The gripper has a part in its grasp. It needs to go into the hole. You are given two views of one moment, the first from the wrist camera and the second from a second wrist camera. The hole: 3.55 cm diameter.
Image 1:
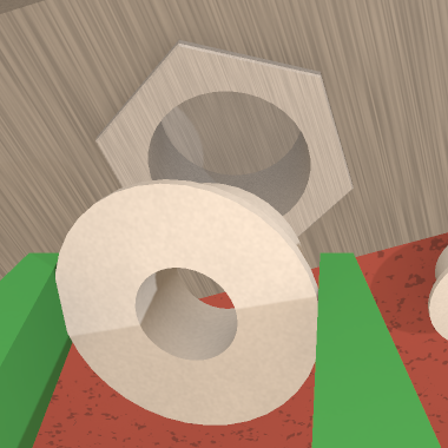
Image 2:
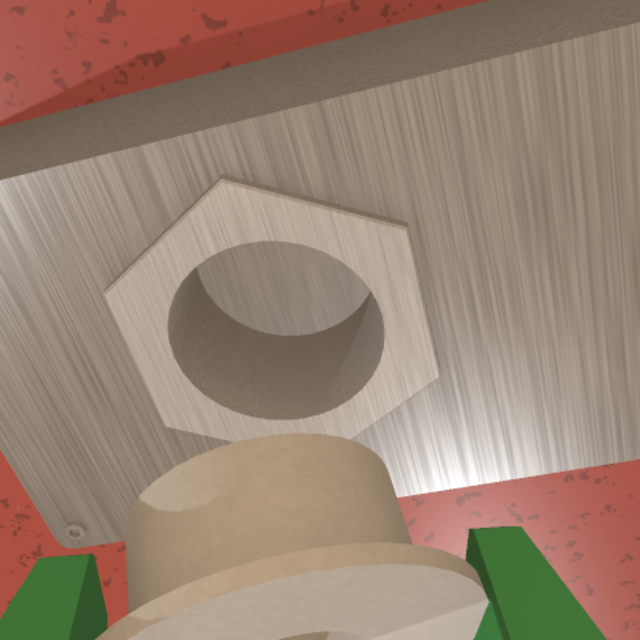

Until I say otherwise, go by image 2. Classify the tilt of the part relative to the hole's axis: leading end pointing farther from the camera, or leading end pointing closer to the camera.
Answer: closer
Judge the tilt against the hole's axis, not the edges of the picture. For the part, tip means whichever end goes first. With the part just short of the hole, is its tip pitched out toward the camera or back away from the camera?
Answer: Out toward the camera
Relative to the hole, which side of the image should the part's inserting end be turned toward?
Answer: Right
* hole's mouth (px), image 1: (230, 166)
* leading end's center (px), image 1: (220, 268)
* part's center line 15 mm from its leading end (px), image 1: (191, 307)
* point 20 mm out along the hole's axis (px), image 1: (229, 219)
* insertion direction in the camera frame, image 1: [-0.11, -0.66, 0.74]
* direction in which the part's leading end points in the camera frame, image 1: [0.15, -0.46, 0.88]
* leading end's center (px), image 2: (262, 512)
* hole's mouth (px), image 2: (275, 336)
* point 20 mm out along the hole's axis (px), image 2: (264, 420)
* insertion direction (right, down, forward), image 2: [0.04, -0.48, 0.88]
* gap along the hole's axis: 35.7 mm
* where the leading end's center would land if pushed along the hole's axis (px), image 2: (283, 339)
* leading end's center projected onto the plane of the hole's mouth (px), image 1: (224, 165)
